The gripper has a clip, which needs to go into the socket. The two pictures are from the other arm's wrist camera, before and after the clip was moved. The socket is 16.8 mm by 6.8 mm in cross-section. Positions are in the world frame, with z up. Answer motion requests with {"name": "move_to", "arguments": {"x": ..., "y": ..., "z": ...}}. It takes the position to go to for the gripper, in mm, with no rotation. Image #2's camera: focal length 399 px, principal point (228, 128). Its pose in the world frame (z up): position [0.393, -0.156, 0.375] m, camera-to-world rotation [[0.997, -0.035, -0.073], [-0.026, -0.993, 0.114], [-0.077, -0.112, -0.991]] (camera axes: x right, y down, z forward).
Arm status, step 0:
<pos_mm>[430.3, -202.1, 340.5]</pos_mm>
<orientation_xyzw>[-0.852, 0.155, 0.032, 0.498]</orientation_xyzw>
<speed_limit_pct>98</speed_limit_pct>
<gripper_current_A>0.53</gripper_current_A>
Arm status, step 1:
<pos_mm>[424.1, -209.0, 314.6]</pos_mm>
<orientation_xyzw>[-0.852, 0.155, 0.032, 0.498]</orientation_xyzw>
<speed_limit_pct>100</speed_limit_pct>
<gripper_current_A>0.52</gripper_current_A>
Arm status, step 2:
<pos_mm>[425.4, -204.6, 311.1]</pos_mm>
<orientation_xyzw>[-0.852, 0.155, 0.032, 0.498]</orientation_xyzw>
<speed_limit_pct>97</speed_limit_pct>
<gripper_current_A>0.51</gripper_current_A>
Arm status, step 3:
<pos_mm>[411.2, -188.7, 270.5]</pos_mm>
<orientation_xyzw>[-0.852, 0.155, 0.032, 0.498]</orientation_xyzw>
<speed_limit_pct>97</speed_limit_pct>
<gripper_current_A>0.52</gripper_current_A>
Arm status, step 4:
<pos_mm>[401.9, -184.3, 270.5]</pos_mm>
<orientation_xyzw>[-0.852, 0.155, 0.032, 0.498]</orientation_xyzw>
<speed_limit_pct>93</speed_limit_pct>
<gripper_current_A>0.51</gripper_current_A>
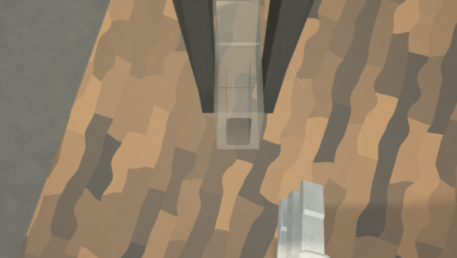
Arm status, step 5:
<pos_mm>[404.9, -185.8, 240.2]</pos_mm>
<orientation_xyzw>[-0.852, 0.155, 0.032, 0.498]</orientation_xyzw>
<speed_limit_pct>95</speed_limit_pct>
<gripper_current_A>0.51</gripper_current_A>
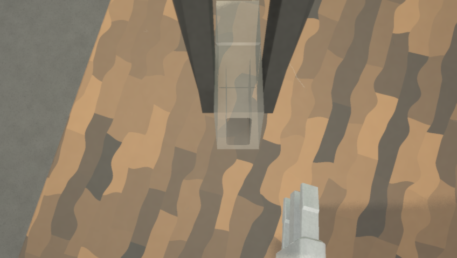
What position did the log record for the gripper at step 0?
[430.3, -202.1, 340.5]
